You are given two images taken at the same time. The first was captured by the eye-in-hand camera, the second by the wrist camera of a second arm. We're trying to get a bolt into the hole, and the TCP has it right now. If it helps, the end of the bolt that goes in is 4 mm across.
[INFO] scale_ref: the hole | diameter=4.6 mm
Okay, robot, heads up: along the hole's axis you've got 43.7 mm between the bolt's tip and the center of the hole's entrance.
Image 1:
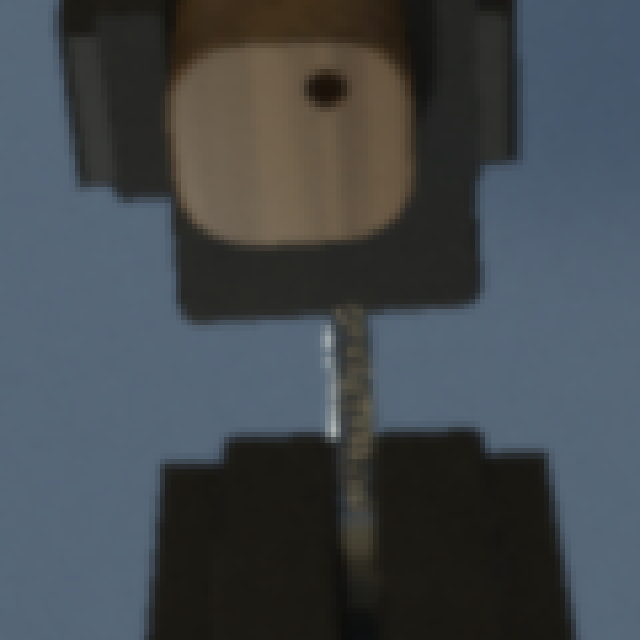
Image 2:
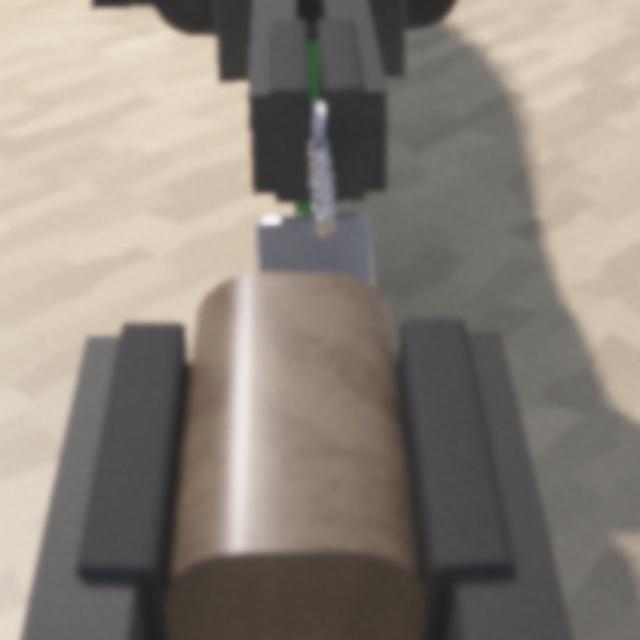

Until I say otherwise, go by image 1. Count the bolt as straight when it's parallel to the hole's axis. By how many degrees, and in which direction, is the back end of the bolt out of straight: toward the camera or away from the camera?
3°, toward the camera
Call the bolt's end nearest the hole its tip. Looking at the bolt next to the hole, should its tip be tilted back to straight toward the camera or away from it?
Its tip should be tilted back toward the camera.
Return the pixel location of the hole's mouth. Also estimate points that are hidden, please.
(326, 89)
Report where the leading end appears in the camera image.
(350, 323)
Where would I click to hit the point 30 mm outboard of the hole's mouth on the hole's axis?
(331, 241)
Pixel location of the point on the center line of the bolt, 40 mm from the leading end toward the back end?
(359, 614)
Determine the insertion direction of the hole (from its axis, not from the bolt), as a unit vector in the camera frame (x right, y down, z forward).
[-0.02, -0.49, 0.87]
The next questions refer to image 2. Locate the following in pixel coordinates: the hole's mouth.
(323, 386)
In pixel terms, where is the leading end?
(324, 226)
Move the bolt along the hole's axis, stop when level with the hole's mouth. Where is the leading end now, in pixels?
(333, 386)
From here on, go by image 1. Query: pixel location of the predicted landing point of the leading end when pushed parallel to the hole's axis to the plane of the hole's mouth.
(339, 89)
